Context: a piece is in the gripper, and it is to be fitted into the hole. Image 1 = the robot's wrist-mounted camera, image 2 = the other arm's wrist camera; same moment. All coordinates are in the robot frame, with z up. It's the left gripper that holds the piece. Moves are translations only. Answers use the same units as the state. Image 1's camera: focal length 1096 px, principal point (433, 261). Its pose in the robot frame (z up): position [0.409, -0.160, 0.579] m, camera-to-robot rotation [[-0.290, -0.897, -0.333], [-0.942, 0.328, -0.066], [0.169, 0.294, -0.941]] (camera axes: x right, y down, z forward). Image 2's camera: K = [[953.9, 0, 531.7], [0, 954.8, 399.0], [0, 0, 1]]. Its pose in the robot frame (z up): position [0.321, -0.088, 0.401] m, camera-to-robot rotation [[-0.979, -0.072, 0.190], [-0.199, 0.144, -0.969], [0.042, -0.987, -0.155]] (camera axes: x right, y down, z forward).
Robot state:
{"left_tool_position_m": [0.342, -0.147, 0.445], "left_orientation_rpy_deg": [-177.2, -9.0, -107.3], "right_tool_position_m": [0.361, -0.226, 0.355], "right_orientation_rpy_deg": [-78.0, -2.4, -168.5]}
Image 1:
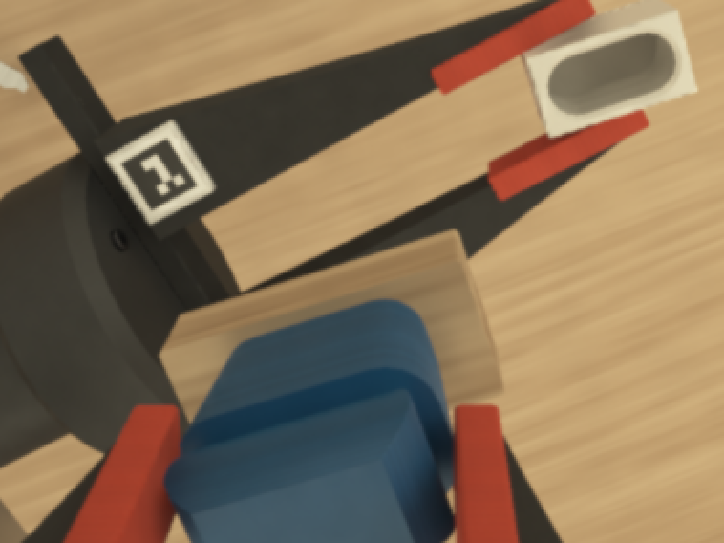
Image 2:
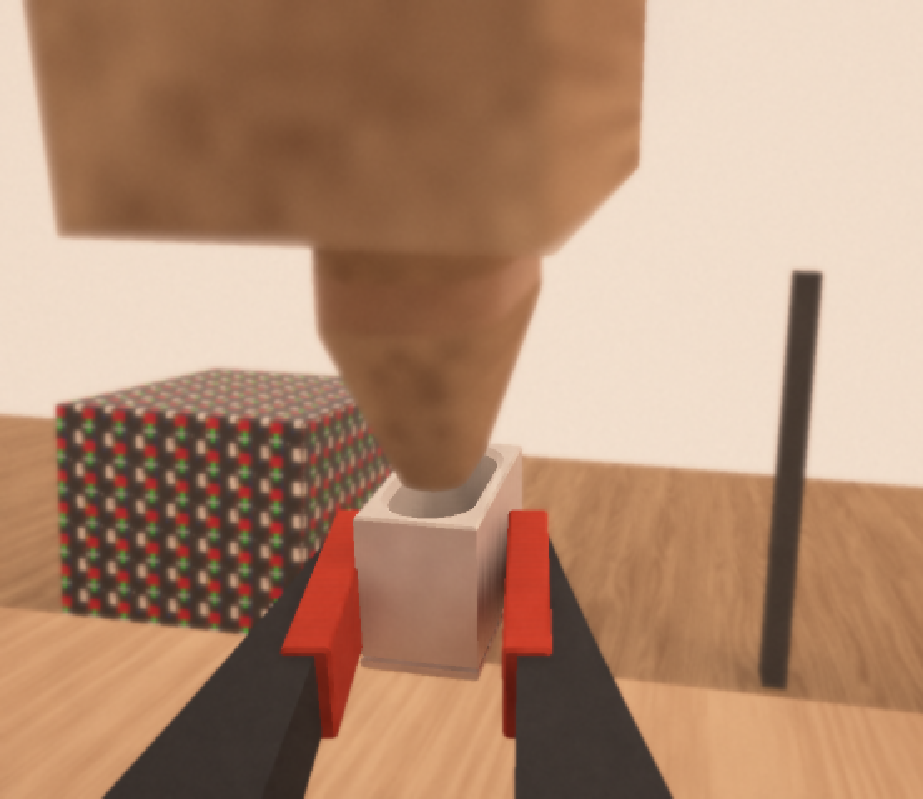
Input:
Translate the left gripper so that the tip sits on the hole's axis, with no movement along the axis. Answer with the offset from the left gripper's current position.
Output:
[0.019, -0.060, 0.010]

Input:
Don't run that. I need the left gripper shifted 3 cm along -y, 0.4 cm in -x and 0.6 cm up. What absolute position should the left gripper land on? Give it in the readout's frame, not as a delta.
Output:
[0.338, -0.177, 0.451]
